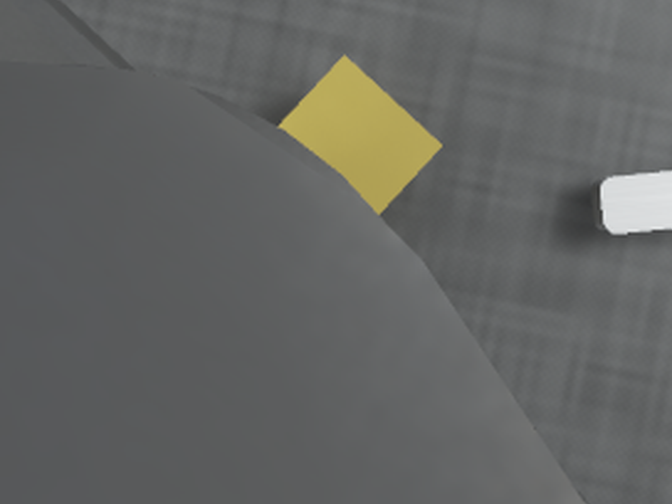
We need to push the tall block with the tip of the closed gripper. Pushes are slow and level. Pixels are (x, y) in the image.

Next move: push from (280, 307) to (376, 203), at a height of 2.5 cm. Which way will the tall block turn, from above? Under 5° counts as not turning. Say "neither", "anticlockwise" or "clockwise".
anticlockwise
